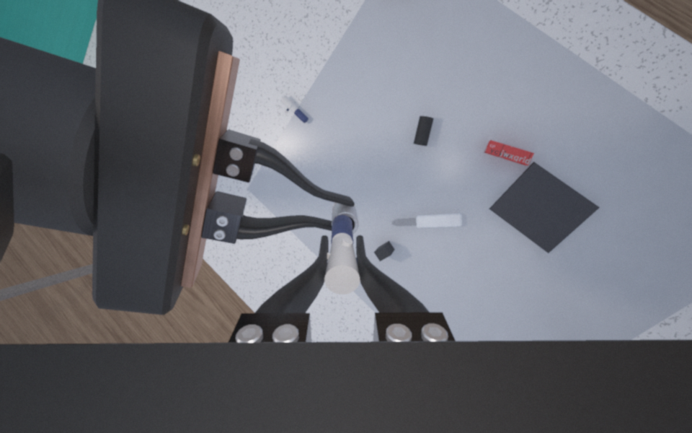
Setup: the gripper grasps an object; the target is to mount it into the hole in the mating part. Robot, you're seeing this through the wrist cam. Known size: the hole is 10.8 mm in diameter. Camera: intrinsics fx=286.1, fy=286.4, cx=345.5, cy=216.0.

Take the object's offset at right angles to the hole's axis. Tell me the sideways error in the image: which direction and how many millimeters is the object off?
Left, 1.6 mm
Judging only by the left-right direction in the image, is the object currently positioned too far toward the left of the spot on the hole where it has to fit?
Yes
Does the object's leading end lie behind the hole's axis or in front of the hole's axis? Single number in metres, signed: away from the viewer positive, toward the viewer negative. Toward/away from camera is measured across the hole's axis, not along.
-0.0027
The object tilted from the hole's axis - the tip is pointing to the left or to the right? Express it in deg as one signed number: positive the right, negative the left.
+1
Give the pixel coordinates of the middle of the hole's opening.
(345, 225)
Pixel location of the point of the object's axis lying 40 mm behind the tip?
(342, 265)
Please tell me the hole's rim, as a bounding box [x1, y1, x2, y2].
[335, 215, 355, 233]
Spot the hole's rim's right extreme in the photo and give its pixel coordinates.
(355, 224)
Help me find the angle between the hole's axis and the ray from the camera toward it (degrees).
25°
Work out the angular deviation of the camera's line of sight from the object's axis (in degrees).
25°
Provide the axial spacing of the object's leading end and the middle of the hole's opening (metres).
0.0037 m
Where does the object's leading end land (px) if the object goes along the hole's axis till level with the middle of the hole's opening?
(342, 220)
